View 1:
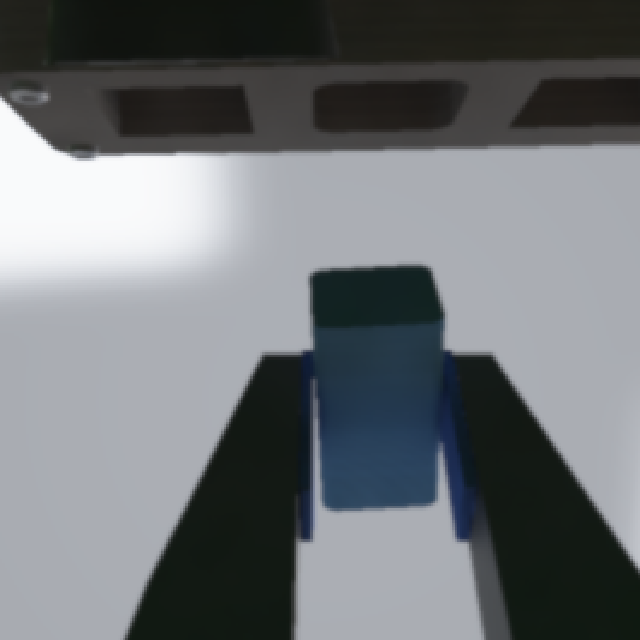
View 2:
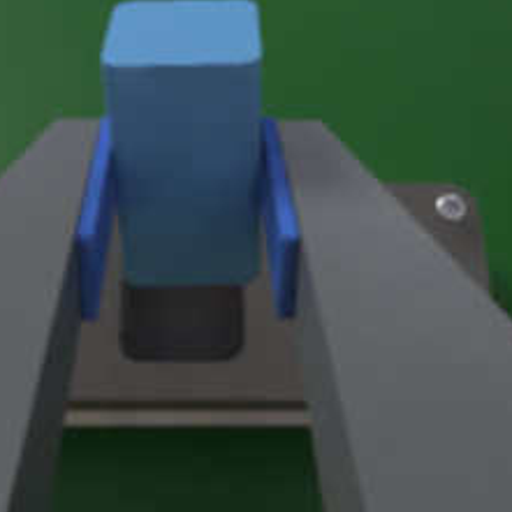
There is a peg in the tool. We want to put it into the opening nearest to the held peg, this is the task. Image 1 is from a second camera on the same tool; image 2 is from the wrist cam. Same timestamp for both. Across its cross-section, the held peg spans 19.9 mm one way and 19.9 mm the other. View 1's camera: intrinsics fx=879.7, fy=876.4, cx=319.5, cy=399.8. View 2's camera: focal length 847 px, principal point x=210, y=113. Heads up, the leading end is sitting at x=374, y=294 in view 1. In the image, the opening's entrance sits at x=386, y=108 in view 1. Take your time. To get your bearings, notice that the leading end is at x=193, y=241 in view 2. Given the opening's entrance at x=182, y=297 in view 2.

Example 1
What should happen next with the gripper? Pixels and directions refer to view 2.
Swing the peg's rear end 34° down in the image, pivoting on its leading end. Shift the peg 2 mm left and 2 mm down in the image. Then guide it straight in.
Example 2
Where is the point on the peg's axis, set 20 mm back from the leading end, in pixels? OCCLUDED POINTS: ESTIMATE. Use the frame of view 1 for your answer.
x=375, y=400
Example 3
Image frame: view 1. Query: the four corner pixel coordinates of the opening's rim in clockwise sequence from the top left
x=312, y=83, x=474, y=79, x=449, y=130, x=312, y=133
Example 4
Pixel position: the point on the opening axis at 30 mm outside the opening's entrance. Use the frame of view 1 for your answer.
x=391, y=304
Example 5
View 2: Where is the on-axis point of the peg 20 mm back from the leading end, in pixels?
x=188, y=129
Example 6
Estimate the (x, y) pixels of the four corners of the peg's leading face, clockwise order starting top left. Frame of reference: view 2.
x=134, y=203, x=256, y=201, x=261, y=284, x=122, y=286
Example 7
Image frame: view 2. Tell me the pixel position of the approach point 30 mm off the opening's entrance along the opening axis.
x=176, y=252
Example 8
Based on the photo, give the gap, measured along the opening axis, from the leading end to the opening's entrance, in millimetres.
28
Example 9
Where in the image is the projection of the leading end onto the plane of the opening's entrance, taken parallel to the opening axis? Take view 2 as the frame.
x=196, y=285
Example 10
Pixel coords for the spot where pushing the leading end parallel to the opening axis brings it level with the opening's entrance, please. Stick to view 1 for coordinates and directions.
x=369, y=114
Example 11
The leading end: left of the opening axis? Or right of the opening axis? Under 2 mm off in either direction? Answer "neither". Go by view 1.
Left
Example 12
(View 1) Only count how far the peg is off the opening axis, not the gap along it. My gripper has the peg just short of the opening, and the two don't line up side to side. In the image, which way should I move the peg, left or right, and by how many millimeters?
Right, 3 mm
